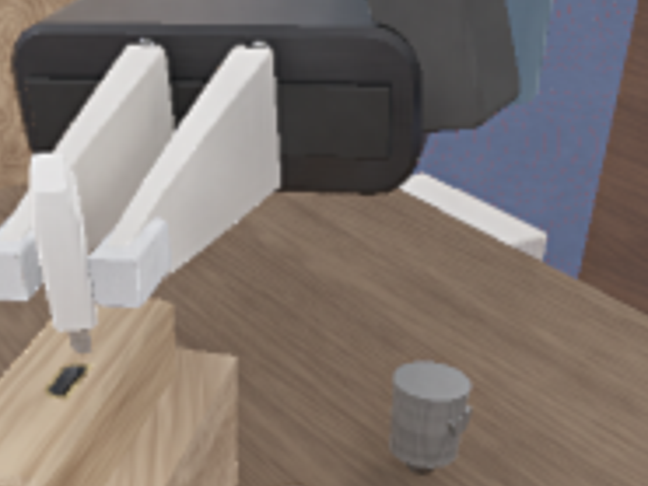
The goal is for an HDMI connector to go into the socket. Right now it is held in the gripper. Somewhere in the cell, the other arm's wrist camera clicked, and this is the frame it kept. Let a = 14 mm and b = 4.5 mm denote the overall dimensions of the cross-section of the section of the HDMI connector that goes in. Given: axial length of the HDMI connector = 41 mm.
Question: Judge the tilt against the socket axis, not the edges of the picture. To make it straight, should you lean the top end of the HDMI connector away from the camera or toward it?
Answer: away
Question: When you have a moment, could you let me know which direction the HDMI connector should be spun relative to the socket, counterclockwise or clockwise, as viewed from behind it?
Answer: Clockwise
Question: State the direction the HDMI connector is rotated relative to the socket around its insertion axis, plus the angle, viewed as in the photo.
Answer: counterclockwise, 24°
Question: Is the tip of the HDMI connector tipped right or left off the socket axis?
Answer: right
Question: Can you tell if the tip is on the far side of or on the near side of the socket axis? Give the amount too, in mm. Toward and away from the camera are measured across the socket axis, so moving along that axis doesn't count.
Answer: 1.2 mm to the far side
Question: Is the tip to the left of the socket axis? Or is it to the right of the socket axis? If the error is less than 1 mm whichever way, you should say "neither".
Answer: right
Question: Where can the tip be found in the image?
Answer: (80, 335)
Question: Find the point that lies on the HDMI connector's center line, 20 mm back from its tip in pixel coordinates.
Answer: (65, 261)
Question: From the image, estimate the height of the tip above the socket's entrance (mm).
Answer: 10.8
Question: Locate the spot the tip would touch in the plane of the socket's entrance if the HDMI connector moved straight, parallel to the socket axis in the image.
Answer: (84, 376)
